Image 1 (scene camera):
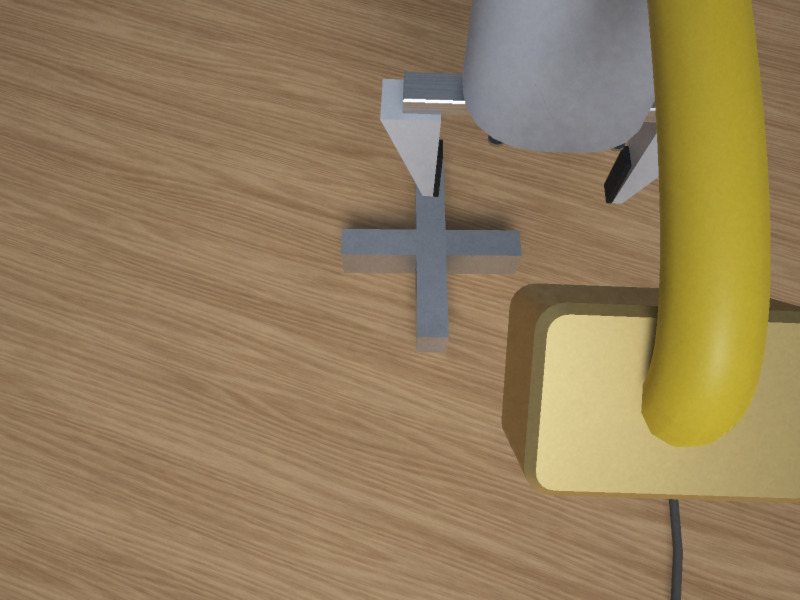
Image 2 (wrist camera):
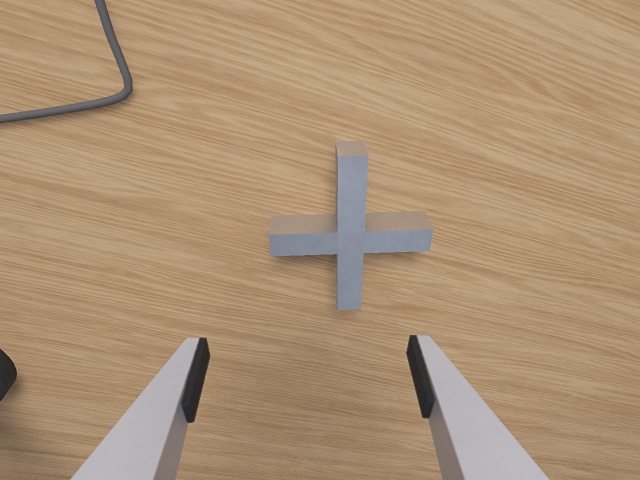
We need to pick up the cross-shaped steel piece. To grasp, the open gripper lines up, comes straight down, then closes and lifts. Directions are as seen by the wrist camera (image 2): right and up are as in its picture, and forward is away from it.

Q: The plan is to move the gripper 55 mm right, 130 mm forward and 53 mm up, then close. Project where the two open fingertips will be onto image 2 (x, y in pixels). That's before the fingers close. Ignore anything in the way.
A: (353, 206) and (448, 206)

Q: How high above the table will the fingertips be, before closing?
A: 15 mm

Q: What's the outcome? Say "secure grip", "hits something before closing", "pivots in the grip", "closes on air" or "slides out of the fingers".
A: hits something before closing

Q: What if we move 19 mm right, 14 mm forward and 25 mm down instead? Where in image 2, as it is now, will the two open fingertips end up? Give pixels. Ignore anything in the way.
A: (277, 408) and (454, 405)

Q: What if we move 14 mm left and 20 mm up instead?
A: (164, 280) and (363, 279)

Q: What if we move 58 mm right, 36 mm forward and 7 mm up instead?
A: (379, 303) and (532, 301)

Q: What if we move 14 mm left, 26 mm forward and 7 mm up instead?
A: (189, 308) and (353, 306)
